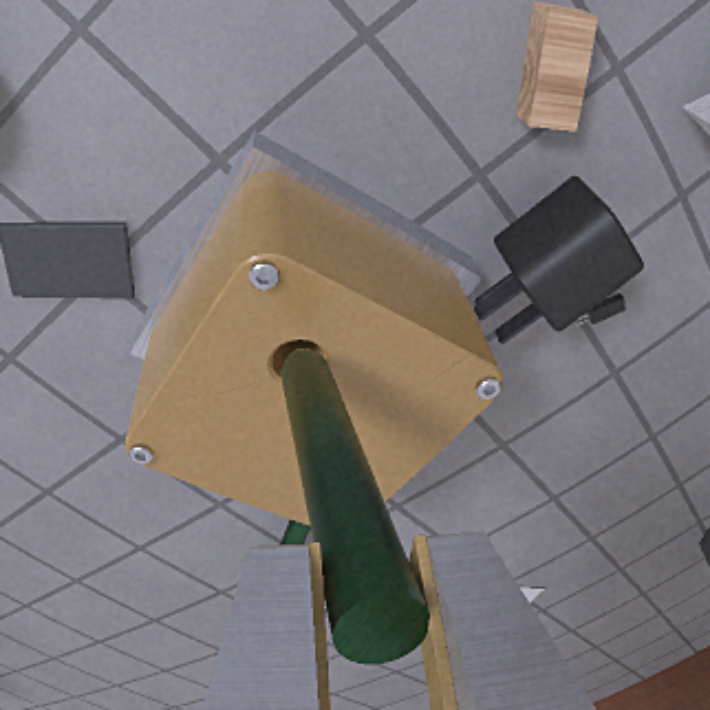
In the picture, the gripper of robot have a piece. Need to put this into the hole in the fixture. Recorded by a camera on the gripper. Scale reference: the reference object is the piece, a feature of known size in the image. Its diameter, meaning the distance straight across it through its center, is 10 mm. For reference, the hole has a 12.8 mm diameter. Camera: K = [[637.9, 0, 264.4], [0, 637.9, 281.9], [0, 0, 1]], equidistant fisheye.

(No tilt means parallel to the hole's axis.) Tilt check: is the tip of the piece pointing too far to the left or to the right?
left
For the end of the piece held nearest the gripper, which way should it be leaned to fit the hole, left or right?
left
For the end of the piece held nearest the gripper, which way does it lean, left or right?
right
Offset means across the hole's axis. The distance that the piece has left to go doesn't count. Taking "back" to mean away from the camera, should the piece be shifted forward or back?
back
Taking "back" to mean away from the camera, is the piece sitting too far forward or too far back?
too far forward
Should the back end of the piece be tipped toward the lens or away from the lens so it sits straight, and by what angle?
Away from the lens, 19.6°
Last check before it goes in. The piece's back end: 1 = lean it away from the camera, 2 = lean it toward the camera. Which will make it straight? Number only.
1
